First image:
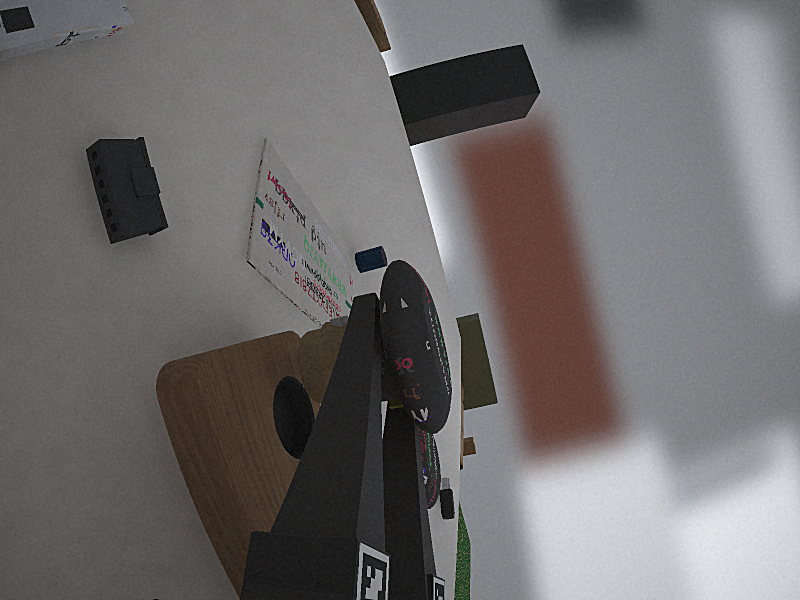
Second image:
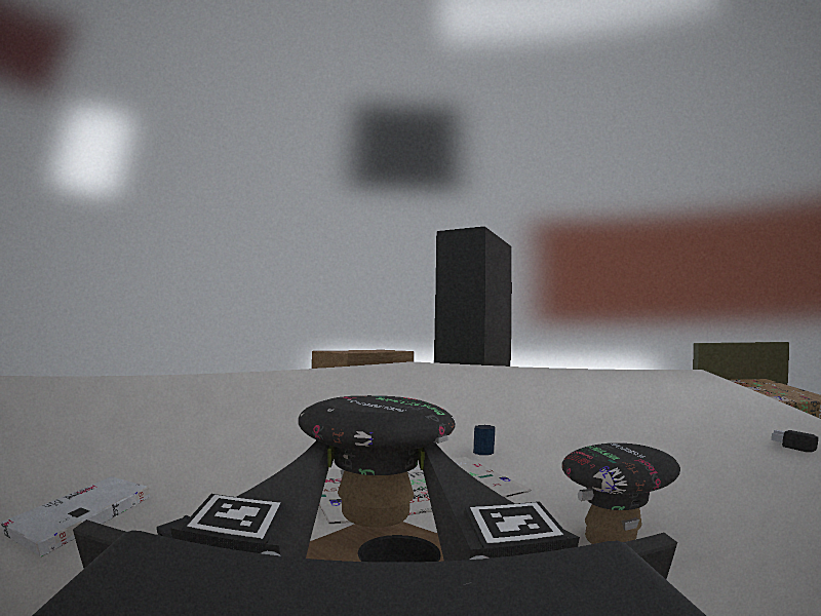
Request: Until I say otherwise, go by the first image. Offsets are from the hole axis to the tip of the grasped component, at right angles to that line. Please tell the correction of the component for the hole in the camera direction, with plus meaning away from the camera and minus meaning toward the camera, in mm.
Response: -1.3 mm
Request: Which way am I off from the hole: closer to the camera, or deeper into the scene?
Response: Deeper into the scene.
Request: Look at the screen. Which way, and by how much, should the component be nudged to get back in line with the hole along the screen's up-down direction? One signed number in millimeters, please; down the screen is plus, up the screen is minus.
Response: +16.2 mm
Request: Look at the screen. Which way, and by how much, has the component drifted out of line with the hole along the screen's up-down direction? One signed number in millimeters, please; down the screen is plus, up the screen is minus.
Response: -16.2 mm
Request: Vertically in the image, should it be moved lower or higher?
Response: Lower
